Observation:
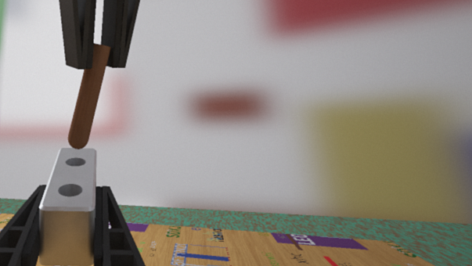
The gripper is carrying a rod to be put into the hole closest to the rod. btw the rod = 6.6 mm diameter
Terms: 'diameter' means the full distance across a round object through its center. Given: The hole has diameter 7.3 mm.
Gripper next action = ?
Tilt the rod's back end 13 degrees to the left and 4 degrees toward the viewer, pivoting on its tip. Move the rod 2 mm to the left and 4 mm toward the viewer. Then push it straight in.
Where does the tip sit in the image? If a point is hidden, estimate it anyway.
(75,148)
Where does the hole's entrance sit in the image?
(70,190)
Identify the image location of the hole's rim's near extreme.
(70,196)
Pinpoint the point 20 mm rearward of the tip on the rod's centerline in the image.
(90,85)
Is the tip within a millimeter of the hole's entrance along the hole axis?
No
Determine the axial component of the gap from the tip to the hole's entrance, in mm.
11 mm
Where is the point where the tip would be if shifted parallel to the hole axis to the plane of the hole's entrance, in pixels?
(75,182)
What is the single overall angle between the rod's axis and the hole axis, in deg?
14 degrees
